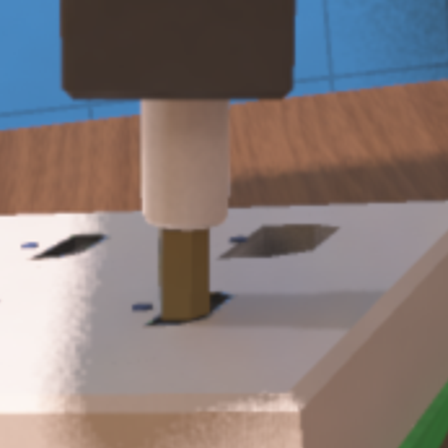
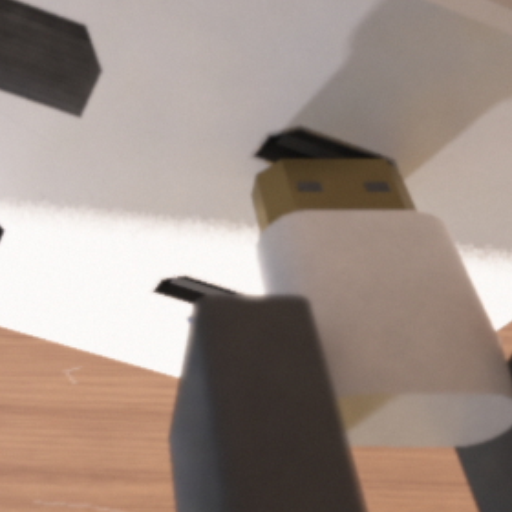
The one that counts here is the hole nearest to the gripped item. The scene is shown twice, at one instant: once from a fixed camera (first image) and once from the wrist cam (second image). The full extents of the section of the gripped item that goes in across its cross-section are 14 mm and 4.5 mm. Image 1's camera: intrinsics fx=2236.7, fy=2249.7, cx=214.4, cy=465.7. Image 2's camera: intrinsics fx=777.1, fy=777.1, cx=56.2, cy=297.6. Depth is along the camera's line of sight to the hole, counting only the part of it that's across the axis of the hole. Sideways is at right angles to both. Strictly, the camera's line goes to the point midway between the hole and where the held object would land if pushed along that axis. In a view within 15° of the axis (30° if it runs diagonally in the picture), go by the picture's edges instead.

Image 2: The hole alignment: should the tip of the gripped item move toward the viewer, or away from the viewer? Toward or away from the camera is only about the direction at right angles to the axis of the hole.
Toward
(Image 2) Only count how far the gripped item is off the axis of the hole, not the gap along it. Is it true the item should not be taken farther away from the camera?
Yes
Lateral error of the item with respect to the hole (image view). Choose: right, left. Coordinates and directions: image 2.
Left
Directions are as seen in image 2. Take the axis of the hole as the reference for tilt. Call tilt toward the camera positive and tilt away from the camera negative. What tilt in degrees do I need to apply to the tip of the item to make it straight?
+3°
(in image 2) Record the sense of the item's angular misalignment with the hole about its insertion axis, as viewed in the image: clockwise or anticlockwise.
anticlockwise
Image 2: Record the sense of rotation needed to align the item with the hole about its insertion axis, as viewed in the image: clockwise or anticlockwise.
clockwise
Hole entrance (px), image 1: (194, 308)
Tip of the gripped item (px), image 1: (183, 298)
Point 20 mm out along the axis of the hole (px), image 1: (176, 96)
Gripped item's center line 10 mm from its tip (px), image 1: (183, 196)
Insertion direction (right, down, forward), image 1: [0.08, 0.96, 0.27]
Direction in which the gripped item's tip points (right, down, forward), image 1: [-0.01, 0.93, 0.38]
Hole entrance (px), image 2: (331, 162)
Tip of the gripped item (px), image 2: (326, 176)
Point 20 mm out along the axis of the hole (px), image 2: (352, 331)
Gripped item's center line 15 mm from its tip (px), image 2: (365, 289)
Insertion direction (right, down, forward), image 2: [0.13, -0.80, 0.59]
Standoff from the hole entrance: 1.0 mm
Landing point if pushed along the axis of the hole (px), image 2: (325, 169)
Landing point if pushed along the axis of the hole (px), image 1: (183, 308)
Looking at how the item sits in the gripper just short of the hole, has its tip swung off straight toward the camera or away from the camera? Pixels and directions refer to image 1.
Its tip has swung 7° away from the camera.
